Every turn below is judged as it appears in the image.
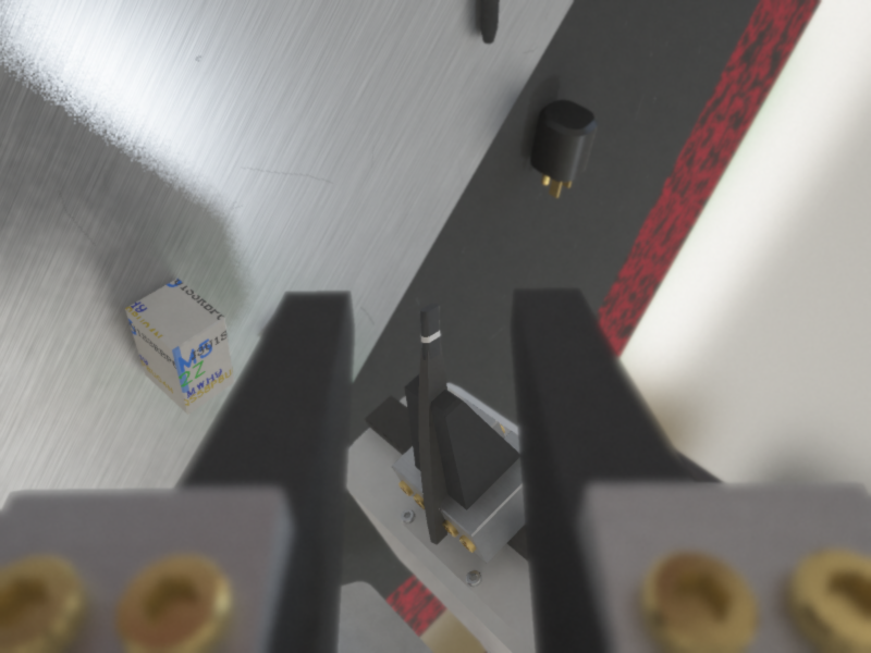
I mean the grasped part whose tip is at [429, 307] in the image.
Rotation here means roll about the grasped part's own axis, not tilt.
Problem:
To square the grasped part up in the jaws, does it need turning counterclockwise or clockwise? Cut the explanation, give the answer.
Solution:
Clockwise
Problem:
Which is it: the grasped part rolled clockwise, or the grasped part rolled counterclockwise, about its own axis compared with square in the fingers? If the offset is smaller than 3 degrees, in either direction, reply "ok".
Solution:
Counterclockwise
